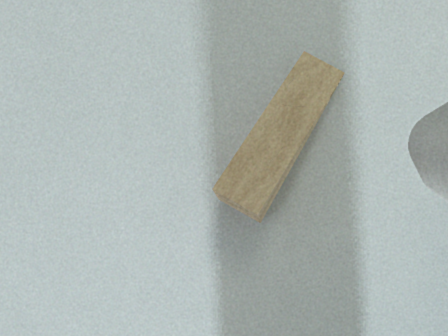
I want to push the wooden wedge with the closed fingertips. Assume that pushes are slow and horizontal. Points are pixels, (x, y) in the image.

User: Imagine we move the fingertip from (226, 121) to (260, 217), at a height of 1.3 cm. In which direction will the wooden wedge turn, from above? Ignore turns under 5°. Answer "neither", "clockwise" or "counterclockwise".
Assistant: counterclockwise
